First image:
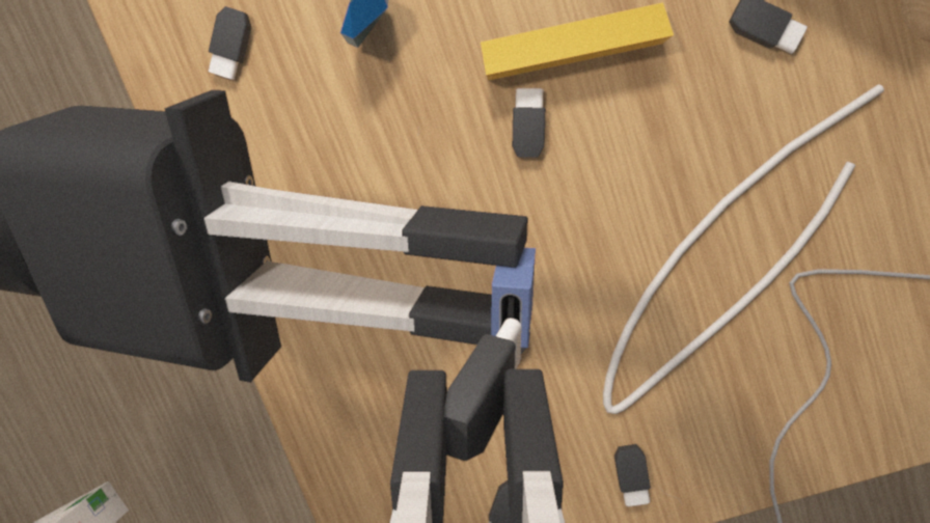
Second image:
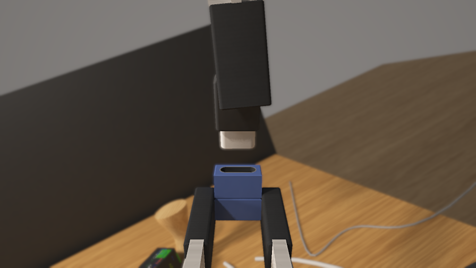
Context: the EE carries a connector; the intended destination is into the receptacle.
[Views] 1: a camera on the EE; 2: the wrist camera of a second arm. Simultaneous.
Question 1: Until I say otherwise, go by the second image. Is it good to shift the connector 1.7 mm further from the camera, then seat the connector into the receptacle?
Not yet. That move goes the wrong way. Swing the connector's tail end 14 degrees further from the camera, pivoting on its tip. Shift the connector 1.7 mm nearer to the camera. Then push it straight in.
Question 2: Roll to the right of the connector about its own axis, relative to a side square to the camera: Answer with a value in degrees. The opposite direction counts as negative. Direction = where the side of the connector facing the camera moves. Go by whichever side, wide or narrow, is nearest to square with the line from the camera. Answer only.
0
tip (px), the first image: [512, 341]
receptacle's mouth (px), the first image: [510, 317]
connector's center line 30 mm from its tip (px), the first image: [469, 416]
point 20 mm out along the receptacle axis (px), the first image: [503, 362]
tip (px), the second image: [237, 145]
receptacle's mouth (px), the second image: [238, 169]
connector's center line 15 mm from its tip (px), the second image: [237, 116]
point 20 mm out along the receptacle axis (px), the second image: [238, 127]
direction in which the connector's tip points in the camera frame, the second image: [0.01, 0.84, 0.55]
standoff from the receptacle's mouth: 10.8 mm
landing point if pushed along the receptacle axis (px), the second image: [237, 168]
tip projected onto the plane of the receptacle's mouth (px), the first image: [516, 318]
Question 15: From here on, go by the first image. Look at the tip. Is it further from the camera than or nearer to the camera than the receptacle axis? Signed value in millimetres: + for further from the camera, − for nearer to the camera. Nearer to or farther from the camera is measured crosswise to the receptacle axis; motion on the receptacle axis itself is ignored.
-0.2
